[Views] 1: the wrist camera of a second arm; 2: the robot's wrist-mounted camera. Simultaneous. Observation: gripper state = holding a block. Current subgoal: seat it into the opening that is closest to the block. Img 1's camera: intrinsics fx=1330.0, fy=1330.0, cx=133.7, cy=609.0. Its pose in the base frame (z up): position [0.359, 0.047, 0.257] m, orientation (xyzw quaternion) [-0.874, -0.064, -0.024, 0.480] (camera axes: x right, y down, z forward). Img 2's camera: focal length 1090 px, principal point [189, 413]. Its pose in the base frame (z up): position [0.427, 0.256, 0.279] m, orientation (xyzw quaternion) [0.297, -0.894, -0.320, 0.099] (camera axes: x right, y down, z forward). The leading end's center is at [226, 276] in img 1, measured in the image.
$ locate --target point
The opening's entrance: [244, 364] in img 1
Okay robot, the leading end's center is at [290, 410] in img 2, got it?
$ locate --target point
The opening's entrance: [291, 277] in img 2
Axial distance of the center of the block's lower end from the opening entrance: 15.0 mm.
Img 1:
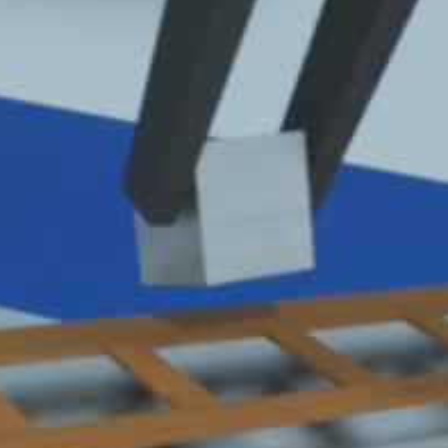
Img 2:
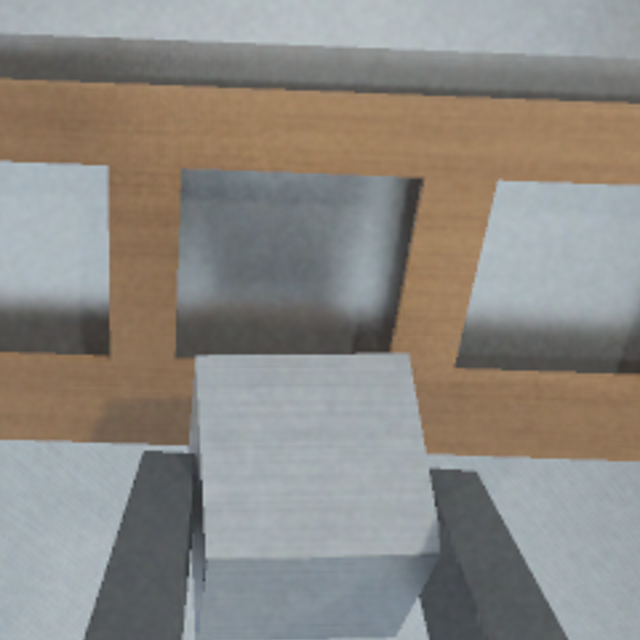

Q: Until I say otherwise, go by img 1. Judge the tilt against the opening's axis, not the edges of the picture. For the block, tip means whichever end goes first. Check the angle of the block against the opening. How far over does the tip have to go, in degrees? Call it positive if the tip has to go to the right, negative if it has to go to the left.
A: -14°
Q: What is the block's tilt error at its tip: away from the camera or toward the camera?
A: The tip is off by 14° toward the camera.
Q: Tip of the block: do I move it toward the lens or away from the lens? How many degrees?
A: Away from the lens, 14°
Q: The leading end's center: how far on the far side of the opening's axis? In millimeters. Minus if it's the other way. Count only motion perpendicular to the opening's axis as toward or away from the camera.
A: 9
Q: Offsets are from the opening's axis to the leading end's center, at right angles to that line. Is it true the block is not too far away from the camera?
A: No
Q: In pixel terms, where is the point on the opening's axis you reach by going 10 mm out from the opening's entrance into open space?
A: [251, 318]
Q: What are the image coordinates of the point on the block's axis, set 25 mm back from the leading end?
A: [214, 152]
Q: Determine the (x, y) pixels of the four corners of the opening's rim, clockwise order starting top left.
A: [144, 343], [264, 330], [347, 385], [222, 402]
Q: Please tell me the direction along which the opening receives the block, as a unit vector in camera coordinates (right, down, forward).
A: [-0.10, 0.84, 0.54]
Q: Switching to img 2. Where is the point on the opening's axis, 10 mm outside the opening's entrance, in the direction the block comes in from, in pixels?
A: [296, 318]
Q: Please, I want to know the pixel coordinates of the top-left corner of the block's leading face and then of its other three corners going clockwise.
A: [195, 354], [408, 352], [370, 457], [187, 459]
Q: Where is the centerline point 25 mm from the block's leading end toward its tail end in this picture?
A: [308, 586]
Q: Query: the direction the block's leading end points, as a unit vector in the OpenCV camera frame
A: [-0.04, -0.85, 0.52]
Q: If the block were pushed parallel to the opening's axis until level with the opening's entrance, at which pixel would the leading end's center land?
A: [283, 344]
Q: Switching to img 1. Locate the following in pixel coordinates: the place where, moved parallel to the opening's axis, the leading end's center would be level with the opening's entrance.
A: [216, 344]
